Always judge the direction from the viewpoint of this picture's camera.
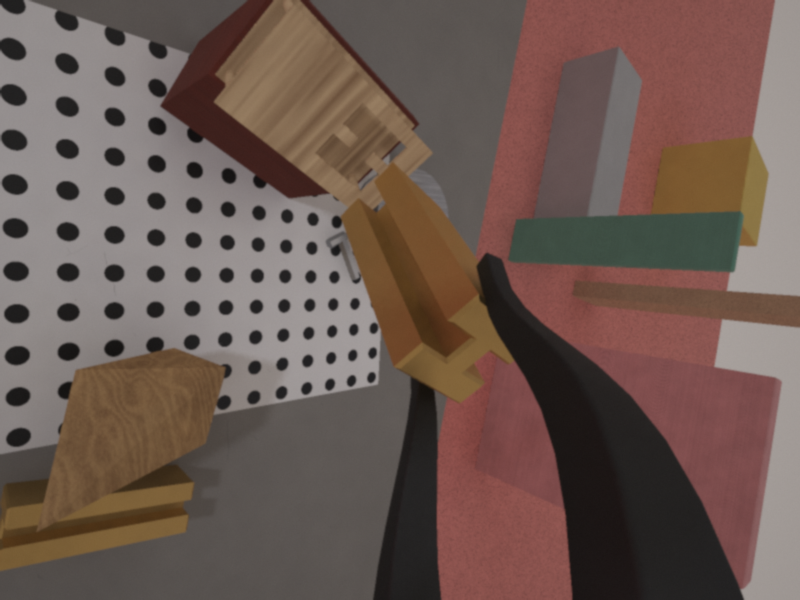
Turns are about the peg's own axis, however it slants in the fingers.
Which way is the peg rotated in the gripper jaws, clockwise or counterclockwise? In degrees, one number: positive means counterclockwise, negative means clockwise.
-21.4

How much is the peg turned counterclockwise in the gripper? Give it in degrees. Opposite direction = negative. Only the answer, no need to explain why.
-21.4

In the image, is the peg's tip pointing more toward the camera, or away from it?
away
